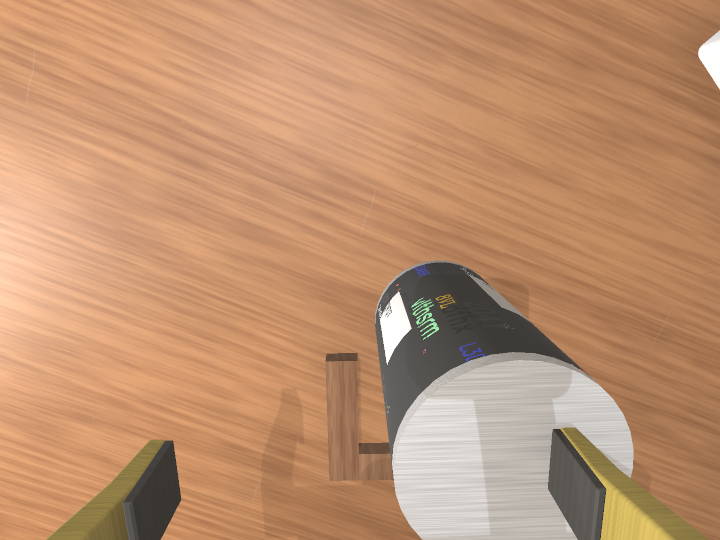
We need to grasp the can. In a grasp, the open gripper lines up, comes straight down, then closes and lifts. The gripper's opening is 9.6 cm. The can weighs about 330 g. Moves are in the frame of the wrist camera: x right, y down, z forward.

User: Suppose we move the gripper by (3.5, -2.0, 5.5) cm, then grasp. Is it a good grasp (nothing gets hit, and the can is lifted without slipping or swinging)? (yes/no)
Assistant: yes

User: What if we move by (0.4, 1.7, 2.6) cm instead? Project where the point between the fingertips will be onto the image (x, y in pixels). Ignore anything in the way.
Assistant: (376, 484)

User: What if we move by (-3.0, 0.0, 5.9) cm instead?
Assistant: (286, 399)

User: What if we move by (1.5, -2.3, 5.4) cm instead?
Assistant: (401, 342)

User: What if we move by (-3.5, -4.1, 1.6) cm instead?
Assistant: (243, 302)
